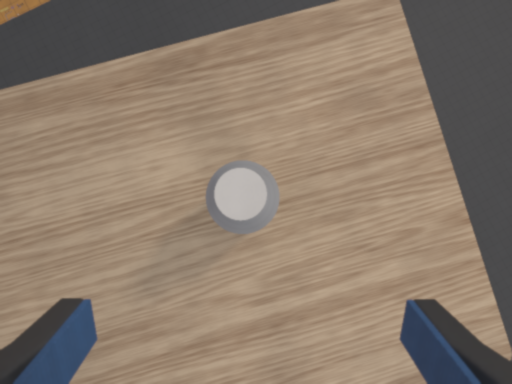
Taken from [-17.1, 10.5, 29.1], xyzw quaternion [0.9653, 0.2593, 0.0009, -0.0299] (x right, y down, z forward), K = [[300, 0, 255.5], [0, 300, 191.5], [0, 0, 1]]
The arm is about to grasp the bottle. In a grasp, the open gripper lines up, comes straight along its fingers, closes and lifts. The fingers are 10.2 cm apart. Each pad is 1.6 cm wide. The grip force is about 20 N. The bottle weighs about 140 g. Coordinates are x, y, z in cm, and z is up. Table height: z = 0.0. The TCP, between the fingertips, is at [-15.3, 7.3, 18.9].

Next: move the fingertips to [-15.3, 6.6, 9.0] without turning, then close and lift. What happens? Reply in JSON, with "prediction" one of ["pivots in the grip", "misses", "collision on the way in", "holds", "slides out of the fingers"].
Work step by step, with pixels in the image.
Open fingertips: [167, 273] and [322, 274]
Their height above the table: 9.0 cm
Way in: clear.
Between the pads: nothing. They close 2.7 cm to the side of it.
Answer: {"prediction": "misses"}
